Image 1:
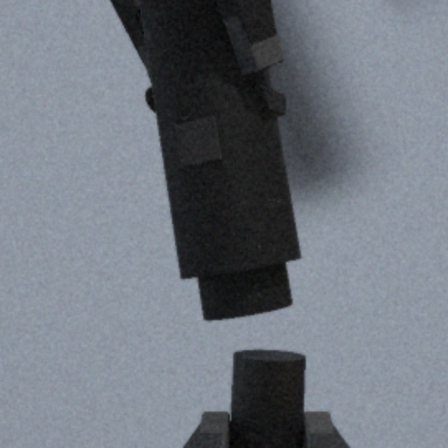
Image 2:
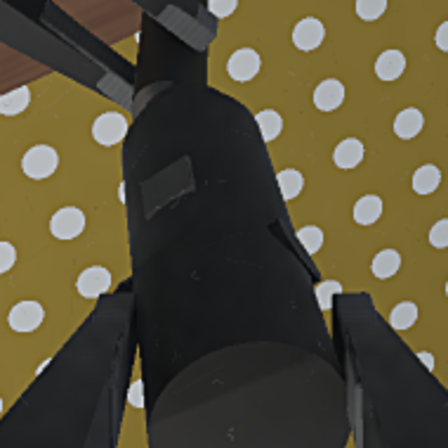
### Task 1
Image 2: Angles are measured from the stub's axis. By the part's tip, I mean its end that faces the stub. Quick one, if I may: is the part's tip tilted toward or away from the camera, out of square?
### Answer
Away

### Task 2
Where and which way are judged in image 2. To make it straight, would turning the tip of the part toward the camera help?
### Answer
Yes

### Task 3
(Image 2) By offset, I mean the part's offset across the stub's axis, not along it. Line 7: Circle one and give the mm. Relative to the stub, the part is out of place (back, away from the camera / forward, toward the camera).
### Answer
Forward, toward the camera, 3.7 mm

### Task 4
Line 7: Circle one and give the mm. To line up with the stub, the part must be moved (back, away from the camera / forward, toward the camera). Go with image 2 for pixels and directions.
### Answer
Back, away from the camera, 3.7 mm

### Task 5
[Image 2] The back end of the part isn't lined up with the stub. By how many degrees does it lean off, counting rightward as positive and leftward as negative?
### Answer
+7.3°

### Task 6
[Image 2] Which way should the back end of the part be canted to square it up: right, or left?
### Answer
It should be canted left.

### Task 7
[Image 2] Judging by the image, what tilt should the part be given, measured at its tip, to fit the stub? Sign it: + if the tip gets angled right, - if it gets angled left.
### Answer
7.3°

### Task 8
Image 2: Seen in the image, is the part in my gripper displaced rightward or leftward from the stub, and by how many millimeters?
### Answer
Rightward, 4.3 mm

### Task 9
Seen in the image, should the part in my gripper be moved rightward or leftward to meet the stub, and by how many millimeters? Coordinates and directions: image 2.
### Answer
Leftward, 4.3 mm
